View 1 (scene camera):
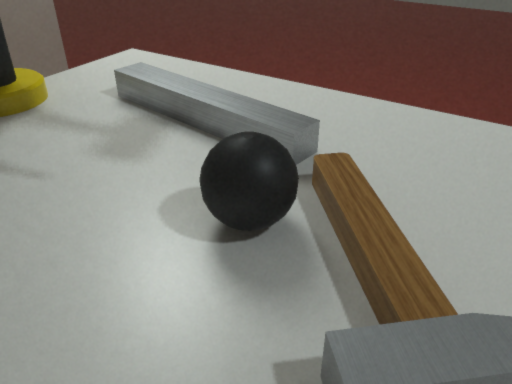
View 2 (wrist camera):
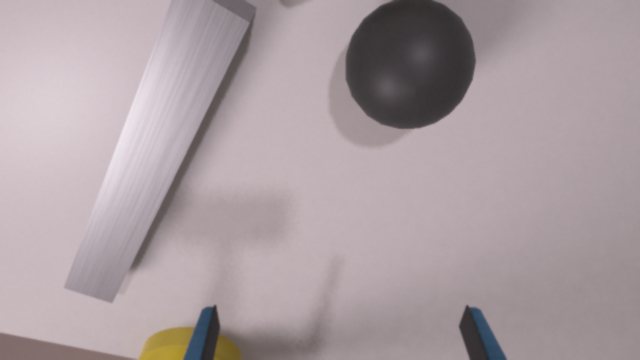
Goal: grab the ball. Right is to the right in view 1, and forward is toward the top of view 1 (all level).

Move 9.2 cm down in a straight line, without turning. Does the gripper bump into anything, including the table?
No
